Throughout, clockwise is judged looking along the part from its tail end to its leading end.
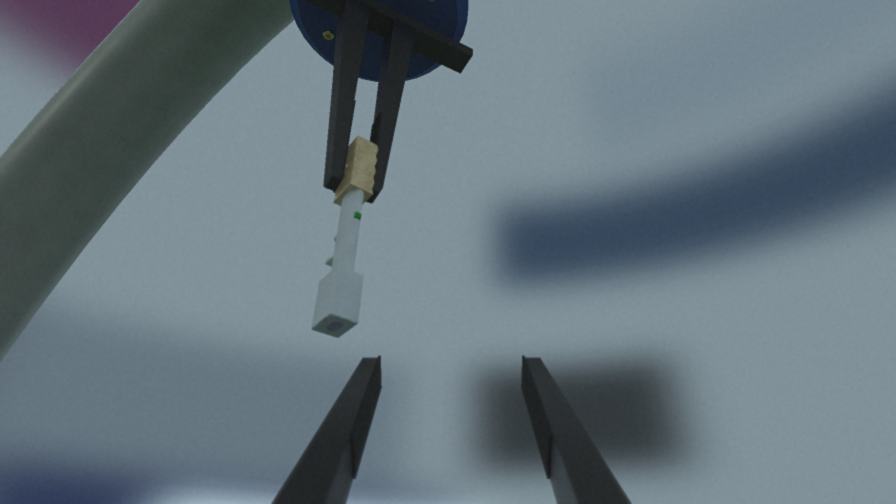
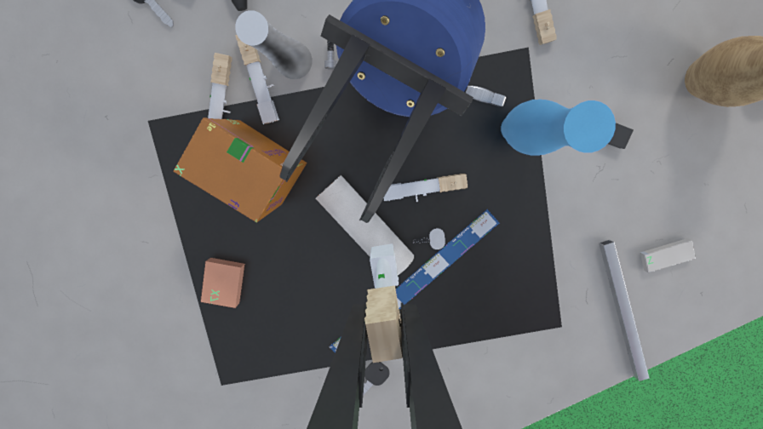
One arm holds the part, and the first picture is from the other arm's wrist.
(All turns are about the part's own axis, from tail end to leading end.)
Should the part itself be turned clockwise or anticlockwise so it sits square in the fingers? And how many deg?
clockwise, 9°
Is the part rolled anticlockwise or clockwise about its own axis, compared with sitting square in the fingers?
anticlockwise
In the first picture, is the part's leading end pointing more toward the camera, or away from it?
toward
